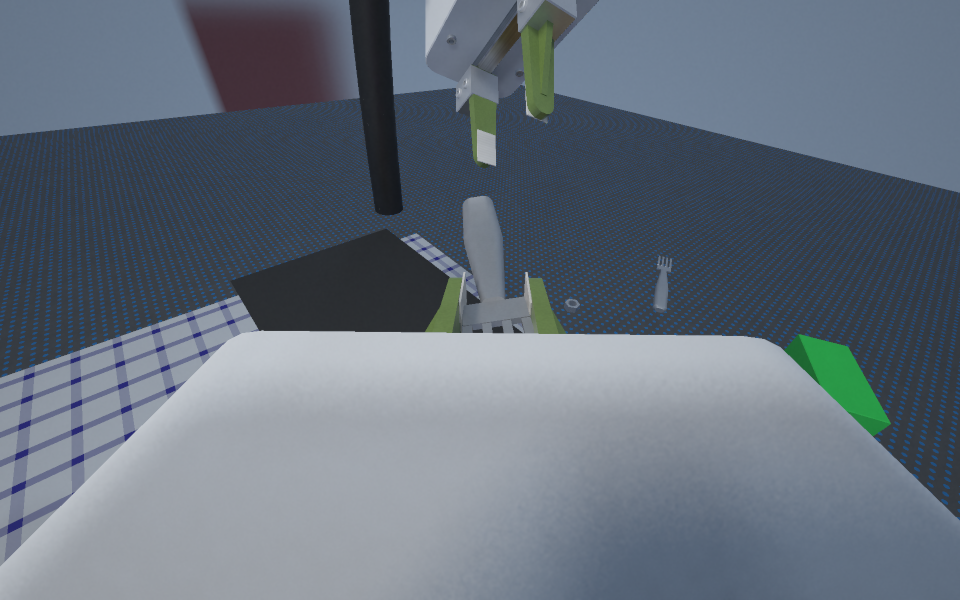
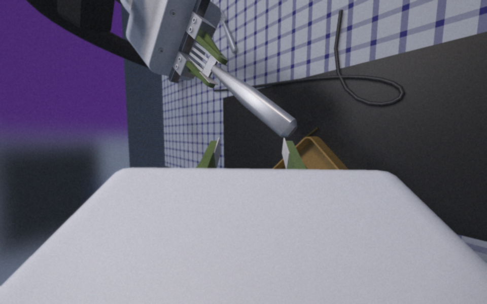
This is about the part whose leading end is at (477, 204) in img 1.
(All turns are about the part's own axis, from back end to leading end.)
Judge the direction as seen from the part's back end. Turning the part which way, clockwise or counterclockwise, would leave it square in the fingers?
Clockwise
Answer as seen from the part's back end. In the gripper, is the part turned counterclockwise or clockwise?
Counterclockwise
